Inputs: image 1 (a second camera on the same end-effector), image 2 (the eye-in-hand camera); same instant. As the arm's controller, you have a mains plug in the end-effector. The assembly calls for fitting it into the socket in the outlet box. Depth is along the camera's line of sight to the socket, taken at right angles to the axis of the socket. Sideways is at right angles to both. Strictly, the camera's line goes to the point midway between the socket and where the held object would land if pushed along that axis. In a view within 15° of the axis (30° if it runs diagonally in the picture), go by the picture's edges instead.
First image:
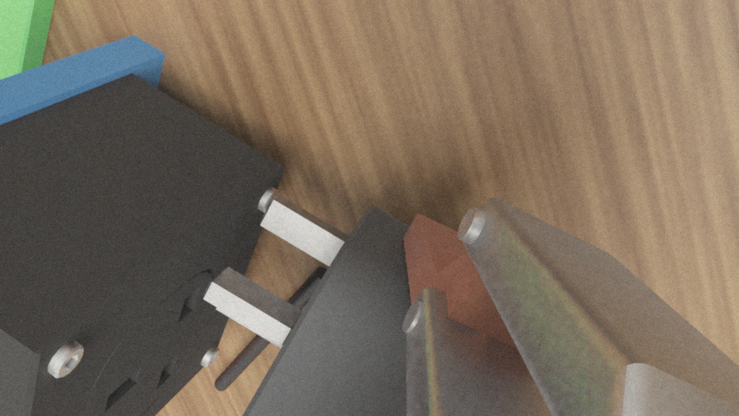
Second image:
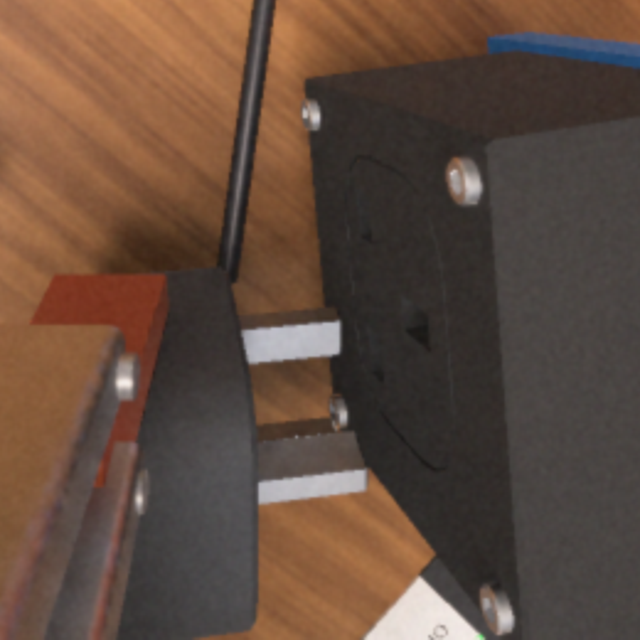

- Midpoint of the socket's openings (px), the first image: (148, 366)
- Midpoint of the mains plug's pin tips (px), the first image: (228, 267)
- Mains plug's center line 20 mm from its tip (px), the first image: (315, 319)
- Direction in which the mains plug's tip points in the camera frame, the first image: [-0.86, -0.51, 0.02]
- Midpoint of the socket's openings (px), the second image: (394, 305)
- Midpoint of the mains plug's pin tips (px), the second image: (350, 425)
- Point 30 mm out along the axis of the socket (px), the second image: (188, 346)
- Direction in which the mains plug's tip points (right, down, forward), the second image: [0.98, -0.05, 0.17]
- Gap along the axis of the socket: 4 mm
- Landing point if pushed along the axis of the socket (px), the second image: (375, 419)
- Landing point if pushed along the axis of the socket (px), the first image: (211, 256)
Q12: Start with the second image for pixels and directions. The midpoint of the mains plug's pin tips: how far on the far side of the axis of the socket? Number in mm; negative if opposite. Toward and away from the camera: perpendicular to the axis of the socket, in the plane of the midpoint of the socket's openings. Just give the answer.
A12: 21
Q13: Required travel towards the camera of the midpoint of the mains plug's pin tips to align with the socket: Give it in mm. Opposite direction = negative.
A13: 21
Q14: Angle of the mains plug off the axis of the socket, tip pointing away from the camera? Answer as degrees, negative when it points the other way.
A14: -5
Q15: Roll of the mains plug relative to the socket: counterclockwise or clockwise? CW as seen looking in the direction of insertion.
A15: Clockwise
